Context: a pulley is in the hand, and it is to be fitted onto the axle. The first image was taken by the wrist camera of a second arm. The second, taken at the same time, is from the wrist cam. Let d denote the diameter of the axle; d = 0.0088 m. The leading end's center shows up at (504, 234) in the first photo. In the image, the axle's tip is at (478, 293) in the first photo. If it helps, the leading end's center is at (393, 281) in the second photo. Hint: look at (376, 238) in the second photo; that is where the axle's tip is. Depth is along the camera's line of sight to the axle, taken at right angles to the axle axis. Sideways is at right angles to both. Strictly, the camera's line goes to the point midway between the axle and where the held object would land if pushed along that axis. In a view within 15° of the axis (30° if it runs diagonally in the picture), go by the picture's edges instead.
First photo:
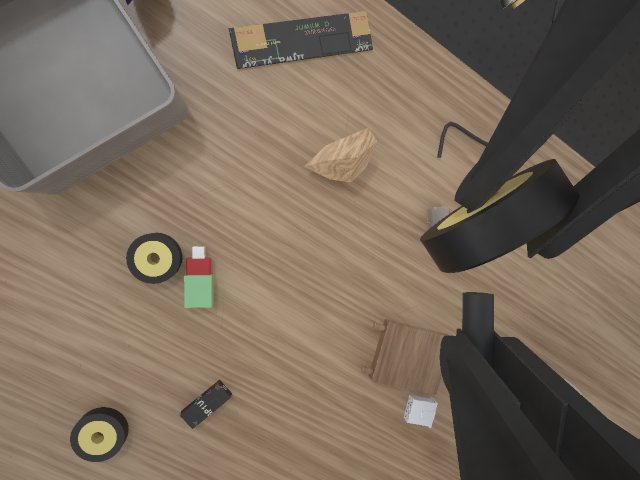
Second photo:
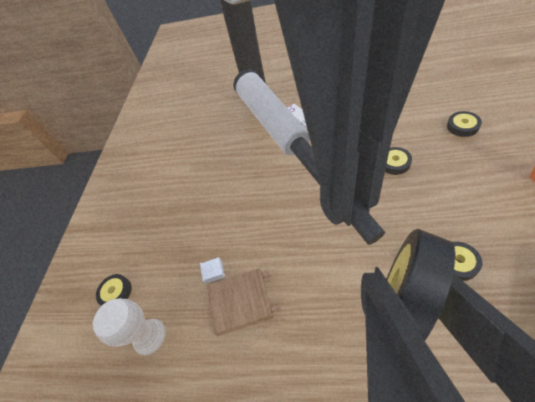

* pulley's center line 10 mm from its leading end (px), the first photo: (485, 206)
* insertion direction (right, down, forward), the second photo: [-0.48, -0.71, 0.51]
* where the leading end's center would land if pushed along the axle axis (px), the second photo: (363, 243)
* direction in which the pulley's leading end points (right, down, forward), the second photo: [-0.89, -0.37, 0.26]
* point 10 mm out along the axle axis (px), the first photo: (478, 260)

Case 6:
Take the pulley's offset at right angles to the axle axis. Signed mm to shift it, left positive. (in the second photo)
-5.2 mm

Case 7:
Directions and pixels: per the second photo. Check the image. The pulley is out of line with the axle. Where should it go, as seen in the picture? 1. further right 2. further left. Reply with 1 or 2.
1
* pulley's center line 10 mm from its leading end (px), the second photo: (421, 292)

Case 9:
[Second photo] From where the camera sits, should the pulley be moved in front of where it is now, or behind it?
behind
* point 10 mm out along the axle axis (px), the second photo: (393, 258)
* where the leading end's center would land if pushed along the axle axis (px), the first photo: (504, 294)
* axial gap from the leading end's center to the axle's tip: 17.6 mm
